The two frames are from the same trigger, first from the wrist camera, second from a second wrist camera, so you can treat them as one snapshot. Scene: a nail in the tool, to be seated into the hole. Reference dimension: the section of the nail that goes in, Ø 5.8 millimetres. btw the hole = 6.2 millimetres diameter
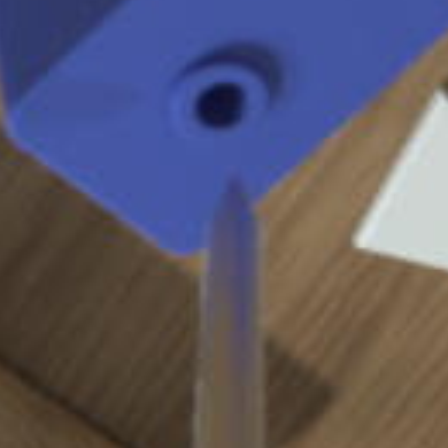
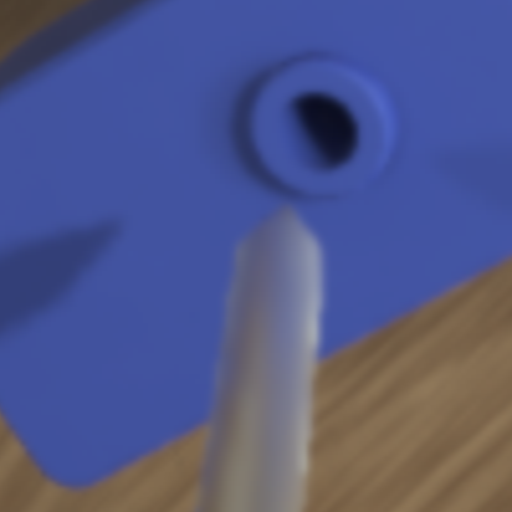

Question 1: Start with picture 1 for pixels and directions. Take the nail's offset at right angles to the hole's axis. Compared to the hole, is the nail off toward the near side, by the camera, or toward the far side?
Toward the near side, 1 mm.

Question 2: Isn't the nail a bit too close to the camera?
Yes

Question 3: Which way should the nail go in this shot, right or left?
It should go right.

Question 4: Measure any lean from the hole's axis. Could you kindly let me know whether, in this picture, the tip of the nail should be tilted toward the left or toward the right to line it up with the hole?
The tip should be tilted toward the left.
